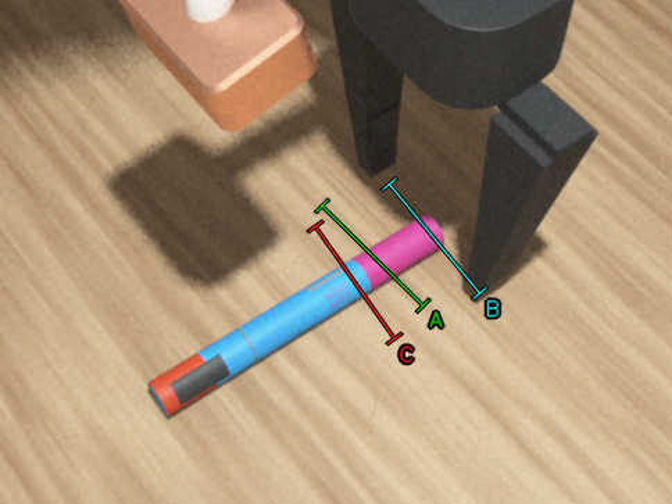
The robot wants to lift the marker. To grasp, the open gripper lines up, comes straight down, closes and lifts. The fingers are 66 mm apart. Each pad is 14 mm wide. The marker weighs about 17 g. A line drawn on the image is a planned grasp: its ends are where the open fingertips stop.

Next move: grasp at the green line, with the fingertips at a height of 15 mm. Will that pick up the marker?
No.
